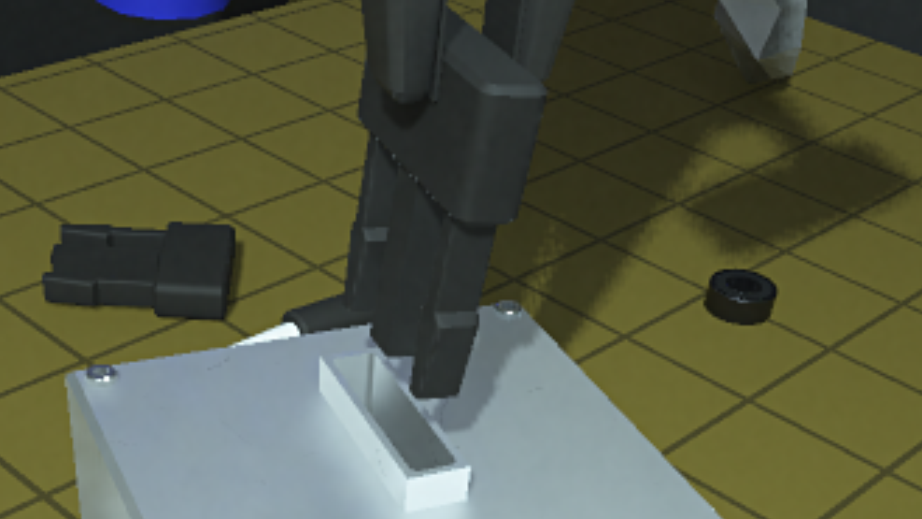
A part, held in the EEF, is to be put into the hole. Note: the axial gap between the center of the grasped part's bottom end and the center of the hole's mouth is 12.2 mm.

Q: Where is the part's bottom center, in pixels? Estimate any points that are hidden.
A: (398, 347)
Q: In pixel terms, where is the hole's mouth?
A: (391, 408)
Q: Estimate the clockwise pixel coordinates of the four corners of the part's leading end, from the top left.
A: (341, 301), (381, 299), (459, 396), (416, 400)
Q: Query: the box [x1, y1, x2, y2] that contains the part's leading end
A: [341, 299, 459, 400]
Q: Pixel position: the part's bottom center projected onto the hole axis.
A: (397, 346)
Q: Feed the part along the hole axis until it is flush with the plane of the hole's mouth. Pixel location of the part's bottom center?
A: (392, 409)
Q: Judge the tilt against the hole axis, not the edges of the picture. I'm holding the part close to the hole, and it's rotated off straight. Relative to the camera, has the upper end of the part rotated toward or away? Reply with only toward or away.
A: away
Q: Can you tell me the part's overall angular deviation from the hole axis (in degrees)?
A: 6 deg
